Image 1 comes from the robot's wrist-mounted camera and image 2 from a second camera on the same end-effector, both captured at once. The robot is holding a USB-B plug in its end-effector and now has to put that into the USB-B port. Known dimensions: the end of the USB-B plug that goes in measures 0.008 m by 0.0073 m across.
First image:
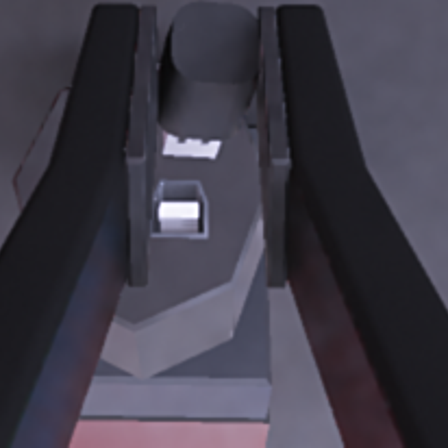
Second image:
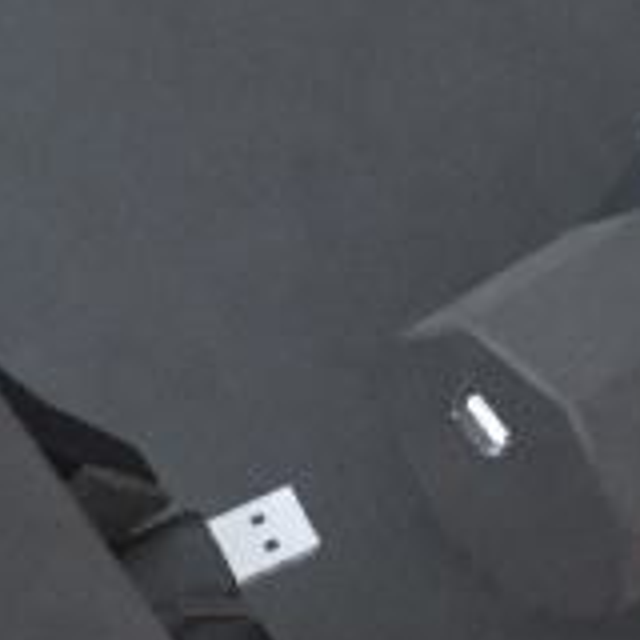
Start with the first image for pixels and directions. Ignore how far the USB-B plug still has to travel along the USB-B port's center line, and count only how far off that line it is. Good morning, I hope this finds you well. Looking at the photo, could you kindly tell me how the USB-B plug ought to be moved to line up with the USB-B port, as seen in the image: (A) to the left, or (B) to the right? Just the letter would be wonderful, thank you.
A
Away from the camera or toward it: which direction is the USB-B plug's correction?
Toward the camera.
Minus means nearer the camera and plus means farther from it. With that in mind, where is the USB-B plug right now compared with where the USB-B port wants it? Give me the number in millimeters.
+2.1 mm
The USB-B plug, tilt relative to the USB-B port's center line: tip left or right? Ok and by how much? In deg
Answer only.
8° left
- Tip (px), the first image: (189, 132)
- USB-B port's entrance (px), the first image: (178, 208)
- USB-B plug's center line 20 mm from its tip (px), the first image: (206, 75)
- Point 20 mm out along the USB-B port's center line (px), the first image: (176, 163)
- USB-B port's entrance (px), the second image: (479, 423)
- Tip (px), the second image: (299, 523)
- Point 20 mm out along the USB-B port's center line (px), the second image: (356, 503)
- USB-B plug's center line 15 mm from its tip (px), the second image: (190, 573)
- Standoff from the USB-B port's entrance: 26.7 mm
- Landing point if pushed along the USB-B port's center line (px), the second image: (464, 417)
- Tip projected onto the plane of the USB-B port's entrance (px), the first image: (190, 194)
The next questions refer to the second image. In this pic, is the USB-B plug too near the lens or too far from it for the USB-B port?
Too far
